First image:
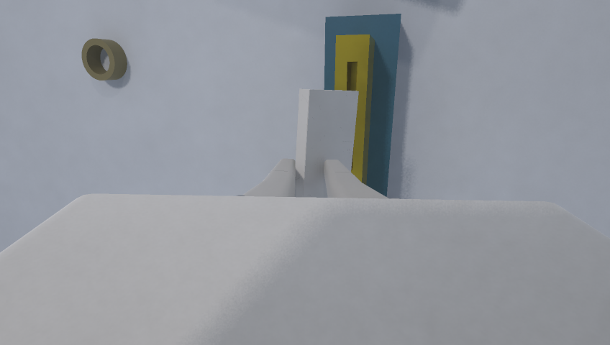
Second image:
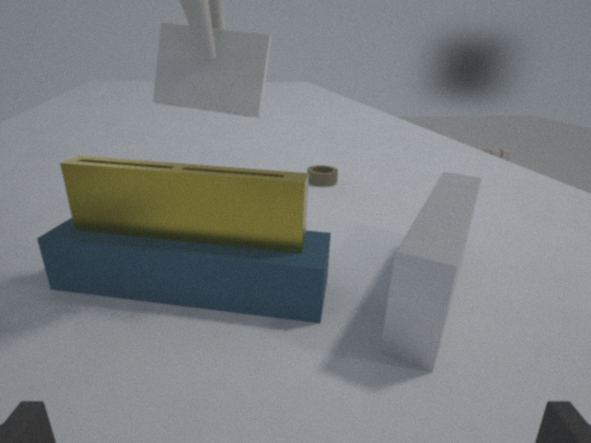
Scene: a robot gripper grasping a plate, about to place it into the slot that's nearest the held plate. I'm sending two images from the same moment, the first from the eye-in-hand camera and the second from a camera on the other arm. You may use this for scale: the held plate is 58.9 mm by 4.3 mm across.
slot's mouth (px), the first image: [349, 118]
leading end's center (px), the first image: [348, 156]
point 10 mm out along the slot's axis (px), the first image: [347, 121]
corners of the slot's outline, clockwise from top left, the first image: [347, 61], [356, 61], [352, 170], [343, 169]
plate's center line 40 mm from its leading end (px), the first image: [301, 172]
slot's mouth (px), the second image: [232, 172]
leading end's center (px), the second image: [205, 110]
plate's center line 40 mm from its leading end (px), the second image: [215, 32]
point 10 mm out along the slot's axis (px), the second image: [231, 155]
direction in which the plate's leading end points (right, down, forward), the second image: [-0.15, 0.98, 0.13]
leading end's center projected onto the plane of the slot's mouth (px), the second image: [209, 172]
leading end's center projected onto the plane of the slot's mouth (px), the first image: [356, 140]
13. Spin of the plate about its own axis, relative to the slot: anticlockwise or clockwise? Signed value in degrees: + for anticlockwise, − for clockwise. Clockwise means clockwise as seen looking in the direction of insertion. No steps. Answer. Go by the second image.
-2
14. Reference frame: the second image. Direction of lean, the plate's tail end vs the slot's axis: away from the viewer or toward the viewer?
away
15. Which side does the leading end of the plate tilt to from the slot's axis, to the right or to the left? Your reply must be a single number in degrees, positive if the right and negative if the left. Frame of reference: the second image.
-10
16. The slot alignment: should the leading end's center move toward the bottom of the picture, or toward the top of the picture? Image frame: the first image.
up
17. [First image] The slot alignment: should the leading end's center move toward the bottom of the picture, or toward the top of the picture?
up
